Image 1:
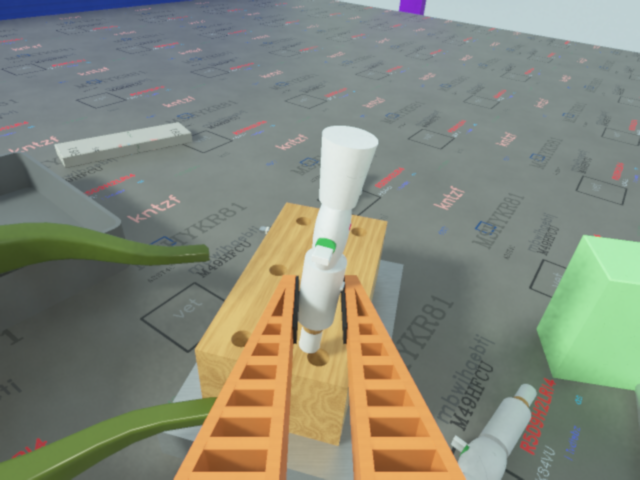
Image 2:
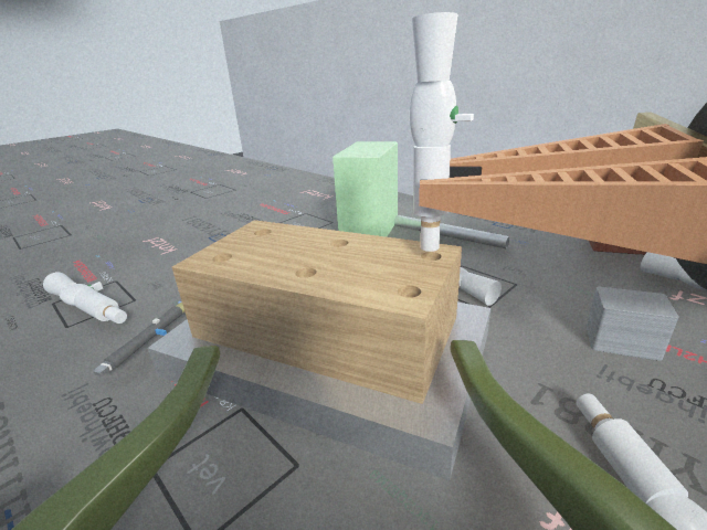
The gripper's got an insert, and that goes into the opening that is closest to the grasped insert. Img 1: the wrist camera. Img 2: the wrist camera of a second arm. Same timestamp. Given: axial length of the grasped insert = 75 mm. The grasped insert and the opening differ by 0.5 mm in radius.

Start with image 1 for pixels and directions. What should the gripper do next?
Tilt the insert's upper end 5° left, pivoting on its tip. Shift the insert 3.5 mm right. Then guide it straight in.
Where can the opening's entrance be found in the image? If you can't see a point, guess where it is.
(318, 357)
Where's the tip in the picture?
(309, 345)
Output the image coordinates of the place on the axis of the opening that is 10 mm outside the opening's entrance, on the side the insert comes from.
(320, 337)
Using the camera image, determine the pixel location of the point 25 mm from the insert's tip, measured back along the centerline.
(320, 290)
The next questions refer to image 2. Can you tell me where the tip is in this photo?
(429, 248)
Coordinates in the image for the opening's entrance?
(431, 256)
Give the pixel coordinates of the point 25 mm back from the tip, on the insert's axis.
(431, 182)
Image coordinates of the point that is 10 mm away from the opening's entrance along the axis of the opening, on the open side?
(432, 232)
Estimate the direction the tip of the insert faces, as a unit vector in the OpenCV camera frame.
[0.05, 0.92, 0.38]
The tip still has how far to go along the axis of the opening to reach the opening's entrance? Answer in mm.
5.0 mm
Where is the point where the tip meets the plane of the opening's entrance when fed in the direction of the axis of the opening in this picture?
(429, 260)
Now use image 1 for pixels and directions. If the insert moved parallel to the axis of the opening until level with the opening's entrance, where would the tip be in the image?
(308, 355)
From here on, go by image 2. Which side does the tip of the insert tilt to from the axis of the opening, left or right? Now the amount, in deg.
1° right
